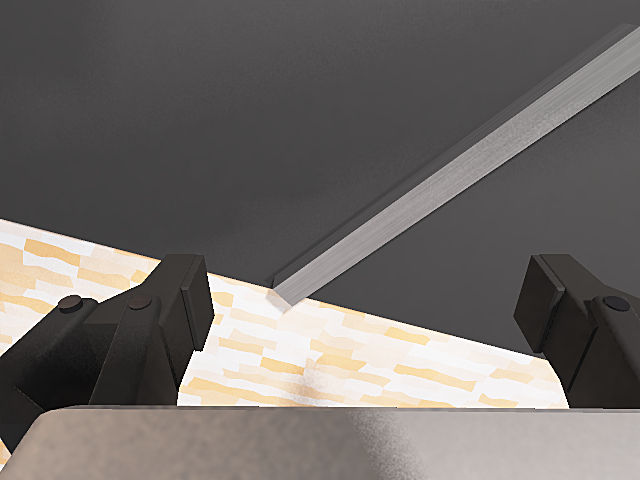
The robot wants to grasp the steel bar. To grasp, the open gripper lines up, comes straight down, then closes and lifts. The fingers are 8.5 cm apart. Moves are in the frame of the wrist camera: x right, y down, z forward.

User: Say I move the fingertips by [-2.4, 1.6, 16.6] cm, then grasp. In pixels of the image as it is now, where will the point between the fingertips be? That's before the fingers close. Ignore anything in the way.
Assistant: [302, 282]

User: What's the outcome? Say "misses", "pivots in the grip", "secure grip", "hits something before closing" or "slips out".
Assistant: pivots in the grip
